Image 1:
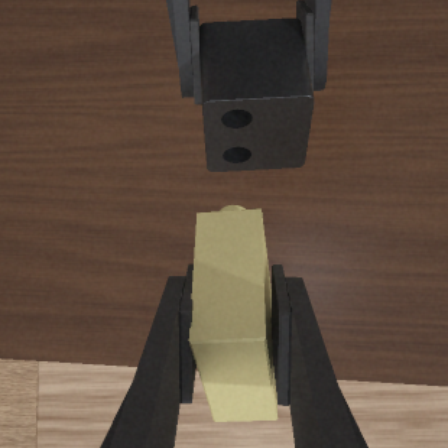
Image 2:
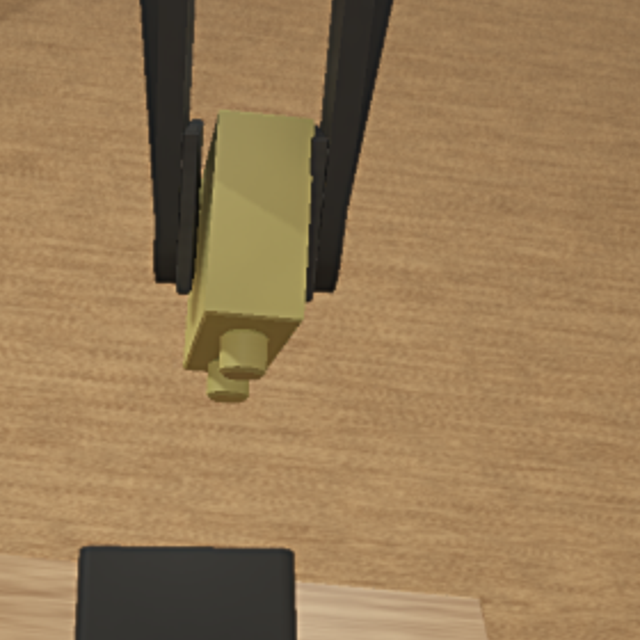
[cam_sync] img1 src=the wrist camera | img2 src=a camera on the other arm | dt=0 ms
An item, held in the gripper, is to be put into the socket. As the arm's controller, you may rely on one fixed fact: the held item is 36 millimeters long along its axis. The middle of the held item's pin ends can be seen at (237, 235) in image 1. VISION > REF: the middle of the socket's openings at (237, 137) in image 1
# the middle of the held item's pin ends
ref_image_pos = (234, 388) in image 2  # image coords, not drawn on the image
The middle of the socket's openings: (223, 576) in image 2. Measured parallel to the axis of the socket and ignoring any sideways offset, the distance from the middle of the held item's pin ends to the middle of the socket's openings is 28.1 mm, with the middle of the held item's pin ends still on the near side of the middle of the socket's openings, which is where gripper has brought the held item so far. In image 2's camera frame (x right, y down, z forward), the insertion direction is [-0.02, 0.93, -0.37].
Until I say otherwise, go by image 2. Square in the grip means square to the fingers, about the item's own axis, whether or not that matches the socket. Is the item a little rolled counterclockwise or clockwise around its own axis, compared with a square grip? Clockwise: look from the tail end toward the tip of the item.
counterclockwise
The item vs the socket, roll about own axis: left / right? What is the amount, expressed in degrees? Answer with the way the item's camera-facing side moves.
right, 6°
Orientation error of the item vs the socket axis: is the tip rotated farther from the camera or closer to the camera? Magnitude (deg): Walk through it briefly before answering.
Tip at (234, 388)
30 mm back along its center line: (246, 198)
If it were straight, that would be at (232, 216)
The difference has a component of 21.6 px closer to the camera
At about 3.71 px/mm, that's 21.6 / 3.71 = 5.8 mm
Its tail end leans asin(5.8 / 30) = 11° that way, so its tip points farther from the camera
Answer: farther, 11°
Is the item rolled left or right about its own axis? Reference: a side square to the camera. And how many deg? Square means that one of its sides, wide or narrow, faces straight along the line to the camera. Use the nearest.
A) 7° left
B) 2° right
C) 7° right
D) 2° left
C
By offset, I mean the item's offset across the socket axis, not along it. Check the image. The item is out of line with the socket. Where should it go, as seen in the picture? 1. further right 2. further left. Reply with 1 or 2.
2
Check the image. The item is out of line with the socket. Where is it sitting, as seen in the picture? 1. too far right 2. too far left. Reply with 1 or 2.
1
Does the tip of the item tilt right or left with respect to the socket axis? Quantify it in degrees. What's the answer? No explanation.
left, 4°
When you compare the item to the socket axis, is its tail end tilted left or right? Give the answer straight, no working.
right
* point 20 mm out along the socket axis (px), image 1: (242, 205)
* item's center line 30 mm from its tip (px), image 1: (237, 357)
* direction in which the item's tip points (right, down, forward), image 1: [0.03, -0.68, 0.74]
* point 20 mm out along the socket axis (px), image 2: (223, 441)
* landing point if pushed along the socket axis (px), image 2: (236, 575)
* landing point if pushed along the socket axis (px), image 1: (230, 136)
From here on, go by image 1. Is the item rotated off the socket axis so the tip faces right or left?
right
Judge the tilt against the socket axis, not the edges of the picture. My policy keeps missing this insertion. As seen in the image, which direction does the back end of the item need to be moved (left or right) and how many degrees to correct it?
Right, 3 degrees
